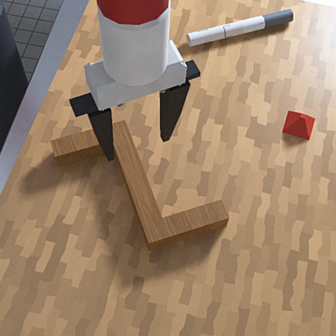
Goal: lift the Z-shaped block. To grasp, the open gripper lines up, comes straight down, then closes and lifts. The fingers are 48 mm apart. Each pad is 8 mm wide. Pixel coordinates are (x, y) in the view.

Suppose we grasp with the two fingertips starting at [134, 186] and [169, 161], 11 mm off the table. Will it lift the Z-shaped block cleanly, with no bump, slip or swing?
No
